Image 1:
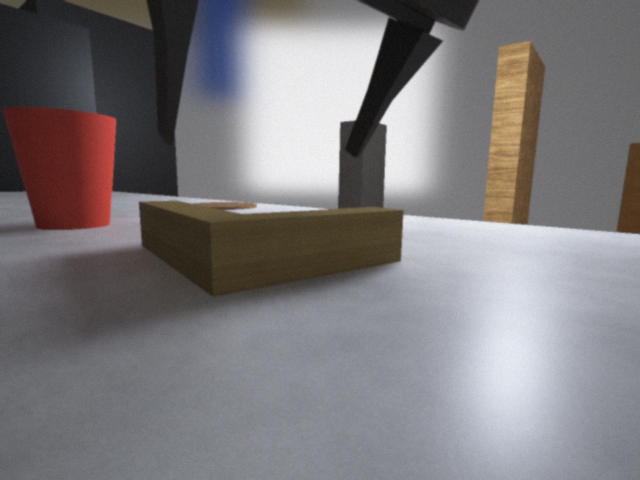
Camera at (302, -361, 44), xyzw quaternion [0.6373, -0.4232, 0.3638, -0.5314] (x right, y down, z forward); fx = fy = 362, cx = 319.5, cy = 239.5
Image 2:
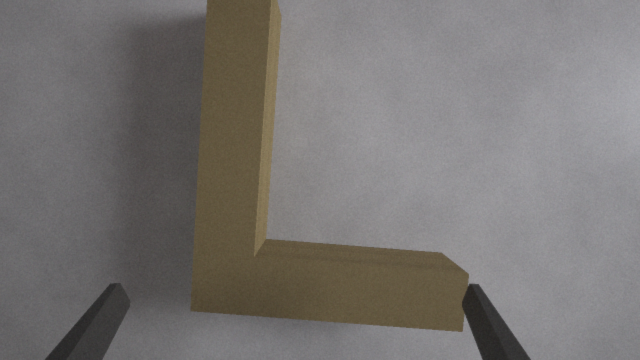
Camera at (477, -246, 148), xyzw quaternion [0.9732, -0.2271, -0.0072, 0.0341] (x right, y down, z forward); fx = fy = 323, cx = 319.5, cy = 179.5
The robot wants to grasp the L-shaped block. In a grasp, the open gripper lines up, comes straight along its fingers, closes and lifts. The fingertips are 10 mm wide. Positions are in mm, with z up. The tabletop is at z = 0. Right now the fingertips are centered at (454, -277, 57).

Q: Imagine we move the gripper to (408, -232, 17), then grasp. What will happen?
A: It's held firmly, and lifts cleanly.

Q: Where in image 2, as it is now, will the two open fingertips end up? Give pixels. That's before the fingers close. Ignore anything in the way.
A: (32, 202) and (272, 203)

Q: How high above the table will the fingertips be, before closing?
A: 17 mm
